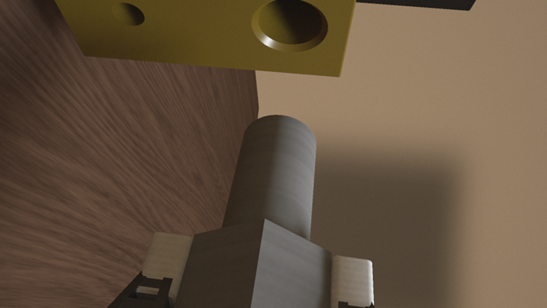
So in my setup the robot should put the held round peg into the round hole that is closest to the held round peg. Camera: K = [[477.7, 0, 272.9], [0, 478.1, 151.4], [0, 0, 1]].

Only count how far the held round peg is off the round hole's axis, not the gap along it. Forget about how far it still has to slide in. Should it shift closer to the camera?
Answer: Yes

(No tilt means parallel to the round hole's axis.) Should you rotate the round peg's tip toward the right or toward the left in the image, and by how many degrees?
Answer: Toward the left, 2°

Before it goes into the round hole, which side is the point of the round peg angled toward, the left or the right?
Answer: It's angled toward the right.

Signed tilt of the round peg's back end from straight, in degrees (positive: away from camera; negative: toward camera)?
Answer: -19°

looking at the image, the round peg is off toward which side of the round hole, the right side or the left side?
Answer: the right side

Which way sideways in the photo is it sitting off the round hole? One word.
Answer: right
